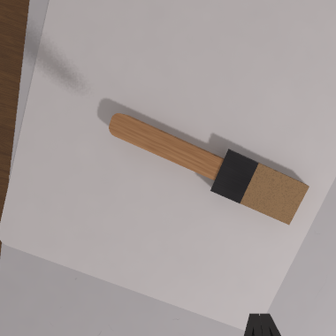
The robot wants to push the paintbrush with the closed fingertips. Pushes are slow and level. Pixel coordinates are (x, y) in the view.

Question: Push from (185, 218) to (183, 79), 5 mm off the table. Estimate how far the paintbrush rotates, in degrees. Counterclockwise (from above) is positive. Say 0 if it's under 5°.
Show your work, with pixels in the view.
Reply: In the view, it goes mostly up.
The center of mass is at (221, 170).
The push's line passes left of the center of mass.
Pushing up, left of the center of mass, turns it clockwise.
Answer: -37
